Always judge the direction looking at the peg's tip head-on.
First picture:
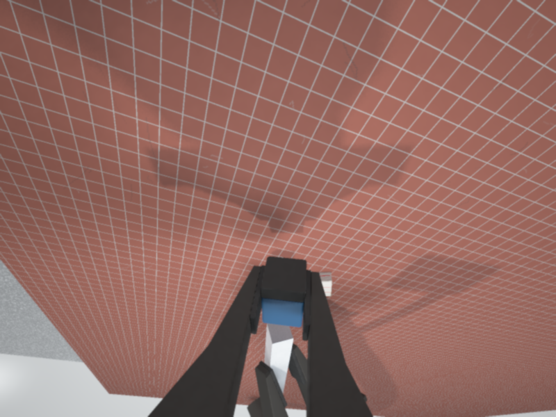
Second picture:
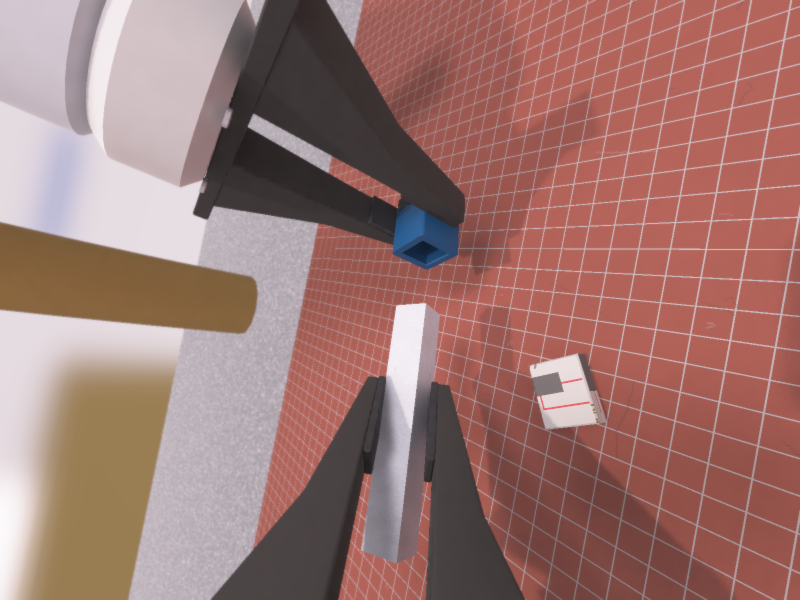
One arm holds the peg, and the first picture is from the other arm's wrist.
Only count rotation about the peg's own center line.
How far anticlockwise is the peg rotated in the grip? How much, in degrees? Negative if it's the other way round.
-27
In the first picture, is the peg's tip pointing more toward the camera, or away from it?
toward
